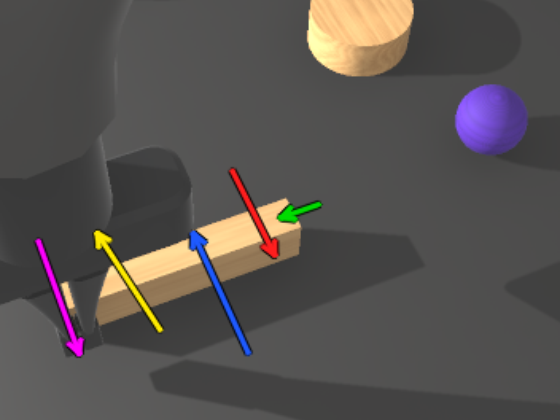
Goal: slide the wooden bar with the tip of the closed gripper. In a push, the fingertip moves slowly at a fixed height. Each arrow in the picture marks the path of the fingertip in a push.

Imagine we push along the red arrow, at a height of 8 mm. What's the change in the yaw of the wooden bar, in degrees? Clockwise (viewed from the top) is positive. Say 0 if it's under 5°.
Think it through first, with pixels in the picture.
The push goes from (232, 170) to (274, 255).
In the picture, it goes mostly down.
The center of mass is at (177, 267). Projected to the push's height, it's at (178, 272).
The push's line passes right of the center of mass.
Pushing down, right of the center of mass, turns it clockwise.
Answer: 18
